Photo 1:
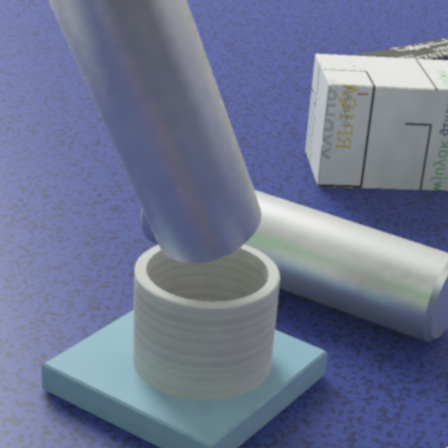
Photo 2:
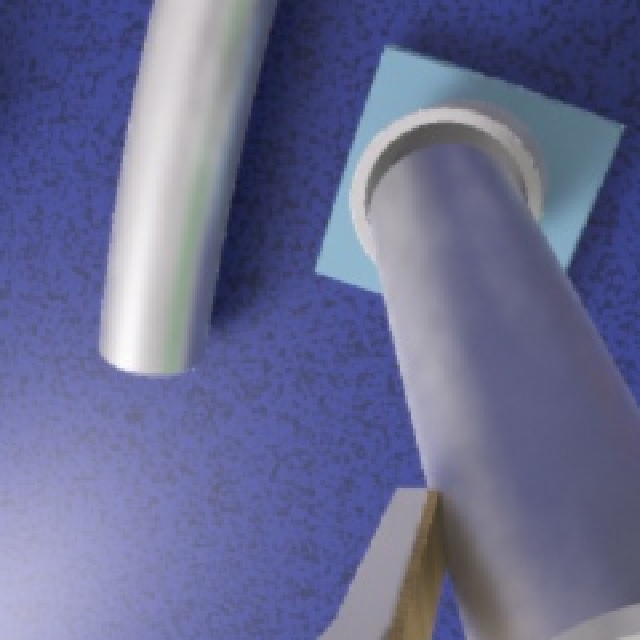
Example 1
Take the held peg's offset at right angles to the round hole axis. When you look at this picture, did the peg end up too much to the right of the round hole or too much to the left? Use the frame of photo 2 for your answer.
right
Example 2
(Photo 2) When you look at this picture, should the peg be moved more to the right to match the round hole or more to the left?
left
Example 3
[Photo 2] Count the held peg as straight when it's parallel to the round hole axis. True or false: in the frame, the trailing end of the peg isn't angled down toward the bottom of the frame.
False
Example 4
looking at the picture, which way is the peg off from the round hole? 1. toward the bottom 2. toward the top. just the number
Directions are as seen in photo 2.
2
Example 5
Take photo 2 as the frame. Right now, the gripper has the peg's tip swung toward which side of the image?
Left
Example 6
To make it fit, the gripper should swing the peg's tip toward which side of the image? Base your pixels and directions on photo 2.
Right
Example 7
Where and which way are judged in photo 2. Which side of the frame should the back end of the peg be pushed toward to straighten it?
Left
